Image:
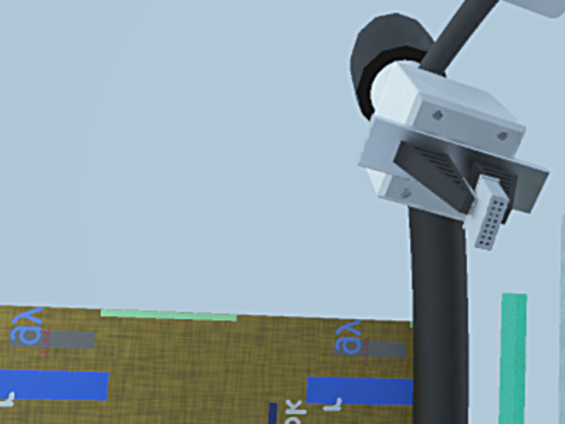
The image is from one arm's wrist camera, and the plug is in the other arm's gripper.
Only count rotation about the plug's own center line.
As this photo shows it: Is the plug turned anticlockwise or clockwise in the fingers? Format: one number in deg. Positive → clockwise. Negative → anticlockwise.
-4.1

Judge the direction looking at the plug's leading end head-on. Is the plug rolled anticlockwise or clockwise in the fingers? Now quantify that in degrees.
4.1° anticlockwise

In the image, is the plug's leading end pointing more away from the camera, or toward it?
toward
